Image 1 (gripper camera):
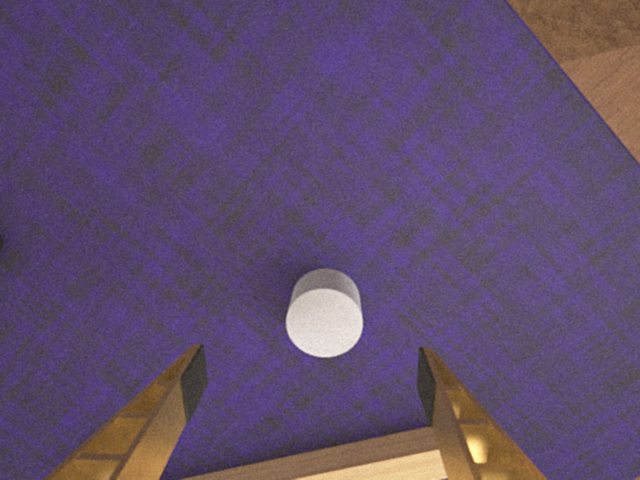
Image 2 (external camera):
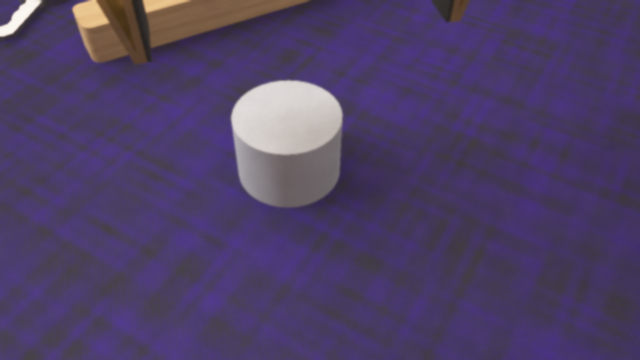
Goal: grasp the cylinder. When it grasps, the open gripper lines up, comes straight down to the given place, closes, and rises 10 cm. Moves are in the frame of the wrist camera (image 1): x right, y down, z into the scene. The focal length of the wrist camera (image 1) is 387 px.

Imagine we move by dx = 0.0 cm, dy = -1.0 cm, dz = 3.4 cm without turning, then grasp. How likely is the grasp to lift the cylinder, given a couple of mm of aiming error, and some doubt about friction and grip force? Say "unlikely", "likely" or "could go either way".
could go either way

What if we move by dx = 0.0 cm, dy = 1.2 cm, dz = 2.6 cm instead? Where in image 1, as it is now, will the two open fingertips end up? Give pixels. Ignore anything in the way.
(223, 371) and (402, 374)

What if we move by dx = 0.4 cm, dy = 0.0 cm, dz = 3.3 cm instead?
(236, 341) and (408, 342)
